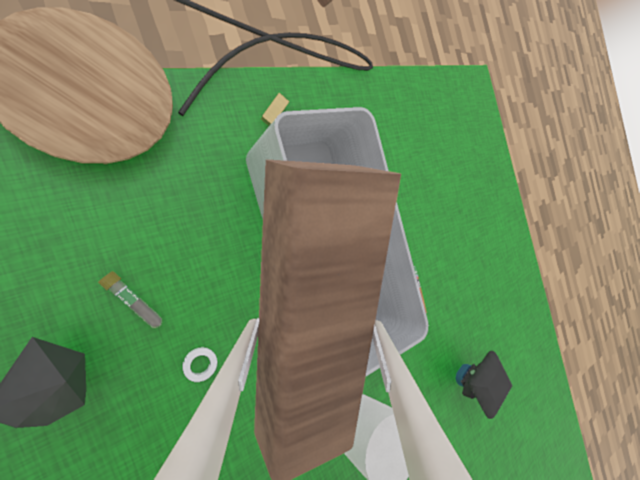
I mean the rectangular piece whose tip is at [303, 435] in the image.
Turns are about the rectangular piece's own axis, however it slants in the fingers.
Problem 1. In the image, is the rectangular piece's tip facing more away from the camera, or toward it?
away

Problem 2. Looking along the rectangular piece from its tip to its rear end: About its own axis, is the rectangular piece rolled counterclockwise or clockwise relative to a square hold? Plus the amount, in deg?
28.5° clockwise
